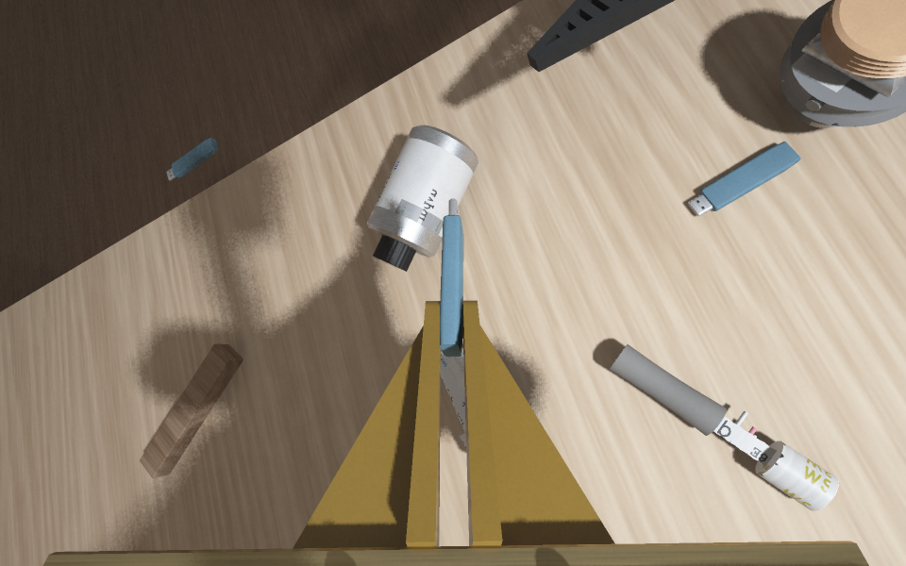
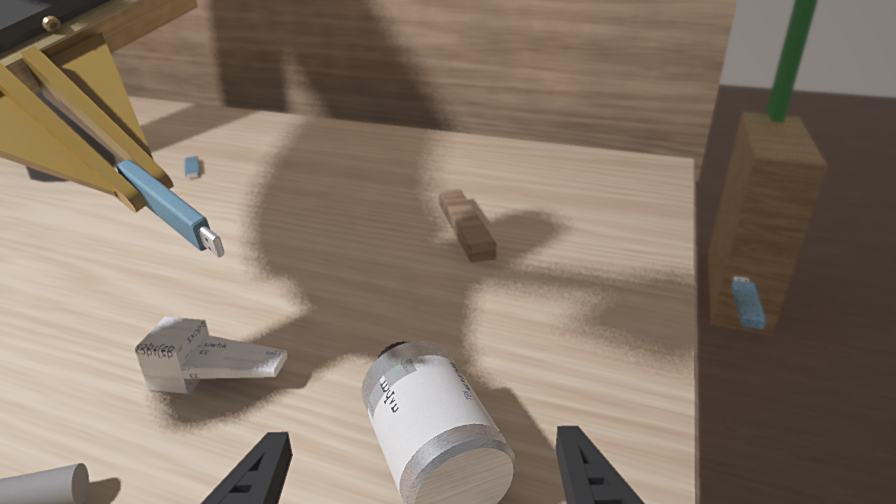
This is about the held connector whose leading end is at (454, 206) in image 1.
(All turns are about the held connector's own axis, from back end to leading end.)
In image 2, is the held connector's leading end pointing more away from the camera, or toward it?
Toward

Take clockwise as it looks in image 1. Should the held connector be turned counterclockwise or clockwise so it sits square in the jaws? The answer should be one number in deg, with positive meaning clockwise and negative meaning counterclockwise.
6.5
